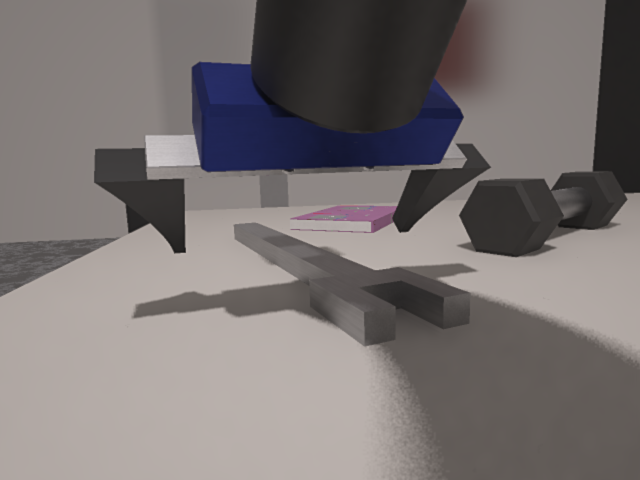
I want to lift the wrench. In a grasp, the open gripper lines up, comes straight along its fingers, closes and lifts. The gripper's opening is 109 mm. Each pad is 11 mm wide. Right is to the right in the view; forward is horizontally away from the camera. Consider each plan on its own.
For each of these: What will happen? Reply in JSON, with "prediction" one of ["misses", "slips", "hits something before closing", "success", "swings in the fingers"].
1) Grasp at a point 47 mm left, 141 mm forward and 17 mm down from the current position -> {"prediction": "swings in the fingers"}
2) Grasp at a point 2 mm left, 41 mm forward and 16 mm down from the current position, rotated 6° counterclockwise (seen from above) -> {"prediction": "success"}
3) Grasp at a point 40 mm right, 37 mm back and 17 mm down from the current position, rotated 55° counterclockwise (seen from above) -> {"prediction": "slips"}
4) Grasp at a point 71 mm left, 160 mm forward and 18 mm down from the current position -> {"prediction": "swings in the fingers"}
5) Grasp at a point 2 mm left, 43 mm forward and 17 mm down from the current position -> {"prediction": "success"}
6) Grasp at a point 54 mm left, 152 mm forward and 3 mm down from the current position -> {"prediction": "misses"}
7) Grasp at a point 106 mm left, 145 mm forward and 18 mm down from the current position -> {"prediction": "hits something before closing"}
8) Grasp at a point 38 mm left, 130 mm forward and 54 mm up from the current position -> {"prediction": "misses"}
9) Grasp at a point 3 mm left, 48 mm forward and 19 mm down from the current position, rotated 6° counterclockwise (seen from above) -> {"prediction": "success"}
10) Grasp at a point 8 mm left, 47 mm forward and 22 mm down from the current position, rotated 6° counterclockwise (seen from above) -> {"prediction": "success"}
